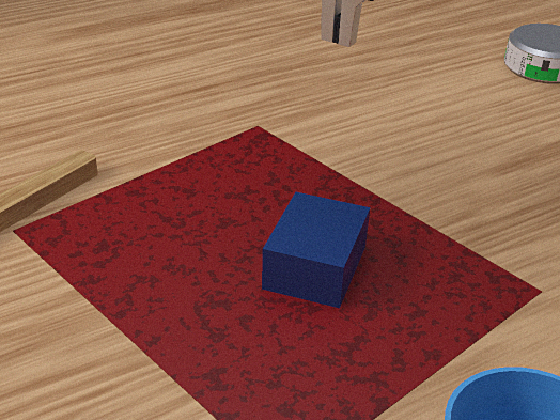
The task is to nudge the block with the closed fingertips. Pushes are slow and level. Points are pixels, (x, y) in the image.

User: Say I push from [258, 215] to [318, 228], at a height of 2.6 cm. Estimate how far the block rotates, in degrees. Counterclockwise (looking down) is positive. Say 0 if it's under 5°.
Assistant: -29

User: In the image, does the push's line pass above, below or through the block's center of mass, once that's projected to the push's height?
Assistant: Above it

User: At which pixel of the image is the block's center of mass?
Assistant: [316, 247]
